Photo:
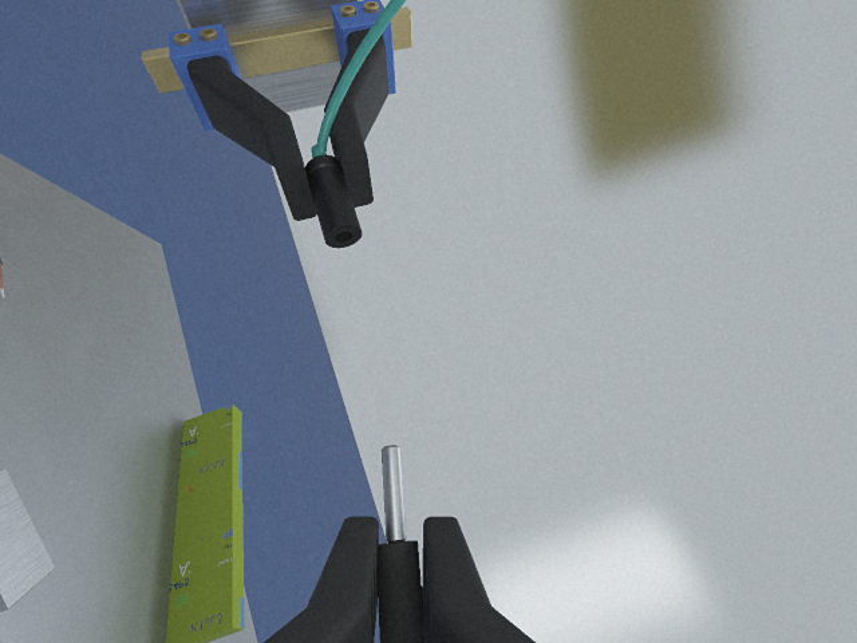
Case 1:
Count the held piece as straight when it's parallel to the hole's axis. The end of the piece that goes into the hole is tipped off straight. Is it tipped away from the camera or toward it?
away
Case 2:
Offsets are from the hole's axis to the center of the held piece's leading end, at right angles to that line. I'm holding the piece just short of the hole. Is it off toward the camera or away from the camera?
It's off toward the camera.
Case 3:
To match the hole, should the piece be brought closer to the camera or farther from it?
Farther
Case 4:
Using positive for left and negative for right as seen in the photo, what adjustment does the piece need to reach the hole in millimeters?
-3.2 mm
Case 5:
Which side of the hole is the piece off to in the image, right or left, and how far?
Left, 3.2 mm
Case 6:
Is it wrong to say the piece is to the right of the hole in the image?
Yes
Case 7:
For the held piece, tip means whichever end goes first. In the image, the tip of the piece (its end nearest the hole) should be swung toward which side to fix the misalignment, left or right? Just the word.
left
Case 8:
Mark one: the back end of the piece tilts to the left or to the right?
left
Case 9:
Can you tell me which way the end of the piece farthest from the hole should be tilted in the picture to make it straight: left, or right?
Right
